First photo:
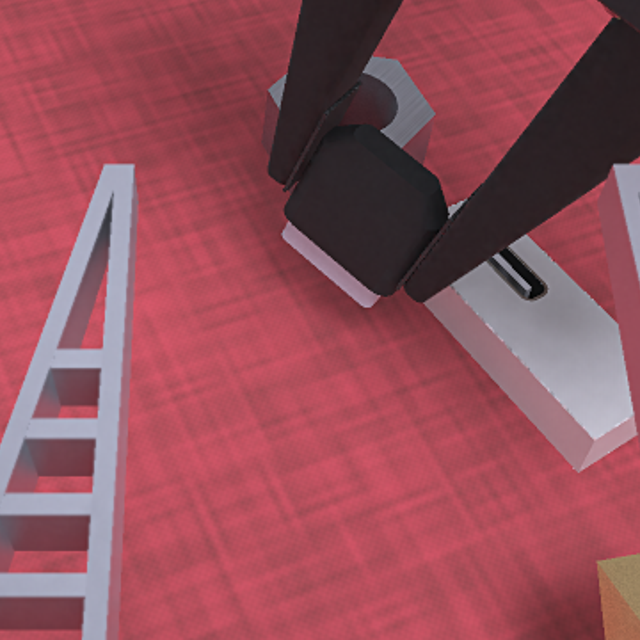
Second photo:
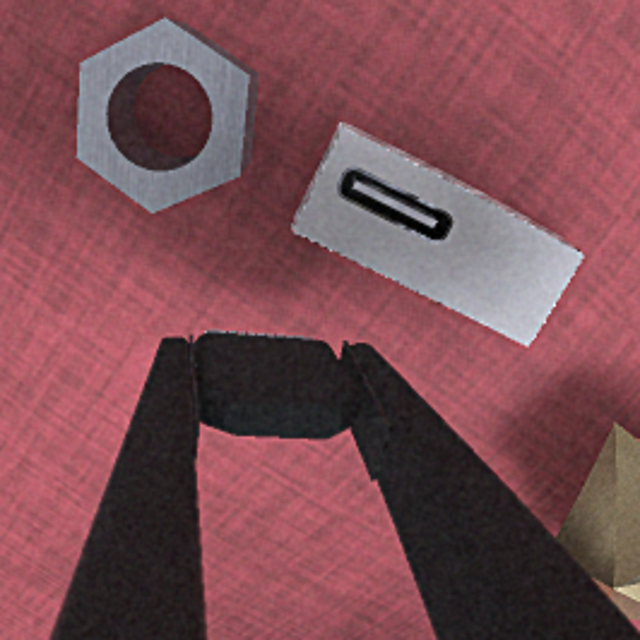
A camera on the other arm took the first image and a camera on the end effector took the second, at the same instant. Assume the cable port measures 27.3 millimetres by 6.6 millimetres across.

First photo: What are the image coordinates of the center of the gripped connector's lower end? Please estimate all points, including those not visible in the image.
(329, 266)
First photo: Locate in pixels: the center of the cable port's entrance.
(500, 256)
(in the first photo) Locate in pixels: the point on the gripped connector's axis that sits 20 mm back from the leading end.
(362, 213)
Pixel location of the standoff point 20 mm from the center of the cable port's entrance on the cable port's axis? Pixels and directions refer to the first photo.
(518, 201)
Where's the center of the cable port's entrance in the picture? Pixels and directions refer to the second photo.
(395, 205)
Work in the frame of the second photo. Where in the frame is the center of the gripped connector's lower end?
(259, 344)
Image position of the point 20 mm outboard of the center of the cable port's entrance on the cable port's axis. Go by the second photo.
(406, 229)
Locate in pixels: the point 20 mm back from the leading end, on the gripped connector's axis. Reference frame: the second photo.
(270, 378)
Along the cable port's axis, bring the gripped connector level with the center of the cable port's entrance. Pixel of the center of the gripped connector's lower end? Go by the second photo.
(262, 330)
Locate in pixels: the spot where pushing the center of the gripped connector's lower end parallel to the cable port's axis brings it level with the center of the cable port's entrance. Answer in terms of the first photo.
(325, 287)
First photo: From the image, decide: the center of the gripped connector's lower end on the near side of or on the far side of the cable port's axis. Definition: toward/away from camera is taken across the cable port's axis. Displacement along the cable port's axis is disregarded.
Near side
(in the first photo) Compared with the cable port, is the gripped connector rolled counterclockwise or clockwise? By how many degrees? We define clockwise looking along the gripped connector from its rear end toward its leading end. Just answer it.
Counterclockwise, 18 deg
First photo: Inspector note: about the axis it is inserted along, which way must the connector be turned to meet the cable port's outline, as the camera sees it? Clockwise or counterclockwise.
clockwise
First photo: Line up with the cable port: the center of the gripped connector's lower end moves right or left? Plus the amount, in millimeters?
Right, 37.8 mm
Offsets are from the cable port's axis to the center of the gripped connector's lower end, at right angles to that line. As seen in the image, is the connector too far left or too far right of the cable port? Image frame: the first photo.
Too far left
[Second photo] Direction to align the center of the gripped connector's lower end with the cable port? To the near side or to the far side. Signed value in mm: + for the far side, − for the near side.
-31.7
